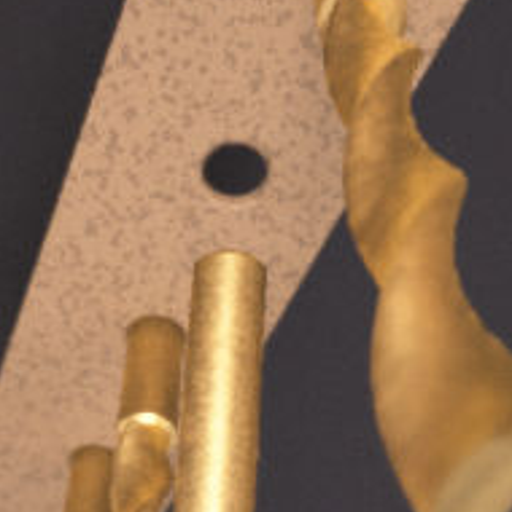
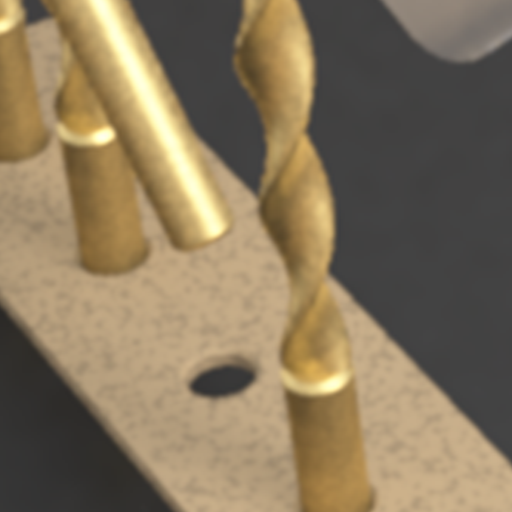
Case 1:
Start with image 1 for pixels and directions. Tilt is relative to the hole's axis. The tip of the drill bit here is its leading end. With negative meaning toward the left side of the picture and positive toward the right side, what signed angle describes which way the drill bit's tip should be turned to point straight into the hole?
-3°
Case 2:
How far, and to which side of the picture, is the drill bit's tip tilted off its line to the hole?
3° to the right
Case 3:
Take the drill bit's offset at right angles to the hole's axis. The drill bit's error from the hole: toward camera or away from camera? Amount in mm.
Toward camera, 1 mm.
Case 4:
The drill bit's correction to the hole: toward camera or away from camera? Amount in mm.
Away from camera, 1 mm.
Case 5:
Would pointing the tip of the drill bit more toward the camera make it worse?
Yes
